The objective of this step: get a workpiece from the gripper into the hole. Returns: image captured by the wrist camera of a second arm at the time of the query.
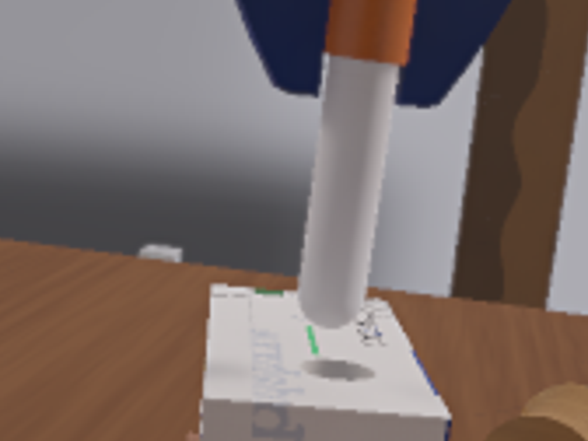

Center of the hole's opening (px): [337, 369]
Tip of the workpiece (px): [326, 327]
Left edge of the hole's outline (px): [298, 365]
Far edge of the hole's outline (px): [338, 360]
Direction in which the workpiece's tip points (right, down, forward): [-0.14, 0.95, 0.29]
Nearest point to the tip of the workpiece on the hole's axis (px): [342, 324]
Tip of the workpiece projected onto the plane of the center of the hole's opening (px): [321, 373]

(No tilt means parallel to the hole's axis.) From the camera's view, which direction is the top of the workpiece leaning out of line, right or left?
Right

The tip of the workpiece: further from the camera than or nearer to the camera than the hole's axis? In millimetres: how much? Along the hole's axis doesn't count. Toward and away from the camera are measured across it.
Can't tell exactly from this view: probably between 8 mm nearer and 2 mm further. I'd look again from closer, or from another side.

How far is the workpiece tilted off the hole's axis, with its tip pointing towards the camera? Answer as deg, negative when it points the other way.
-2
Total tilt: 2 deg
